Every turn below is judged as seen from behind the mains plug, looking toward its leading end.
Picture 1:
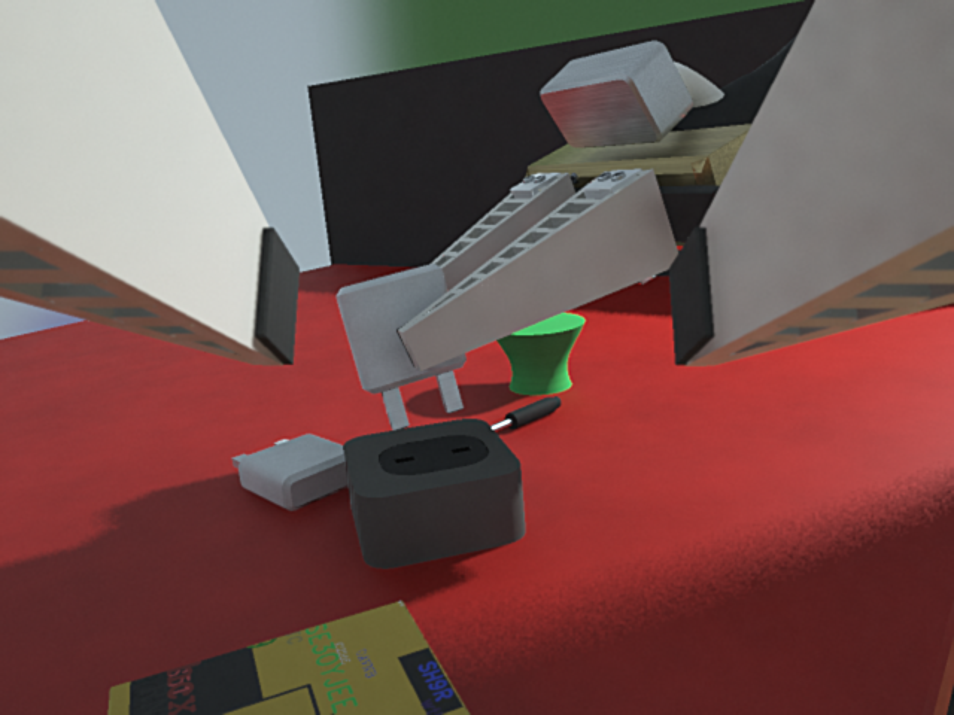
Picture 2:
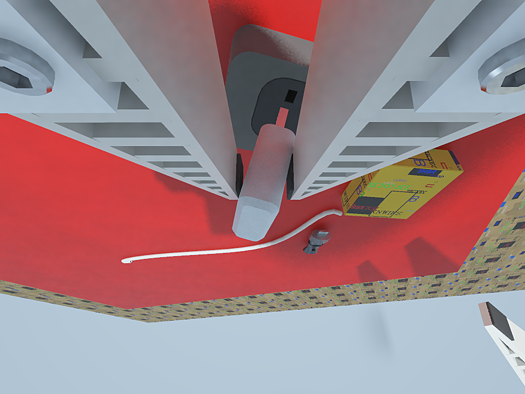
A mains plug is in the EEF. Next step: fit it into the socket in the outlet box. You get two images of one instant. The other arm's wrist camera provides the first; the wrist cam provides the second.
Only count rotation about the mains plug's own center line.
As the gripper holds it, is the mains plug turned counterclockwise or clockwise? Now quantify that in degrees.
11° clockwise
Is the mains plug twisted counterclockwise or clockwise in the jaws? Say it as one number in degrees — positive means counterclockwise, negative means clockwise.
-11
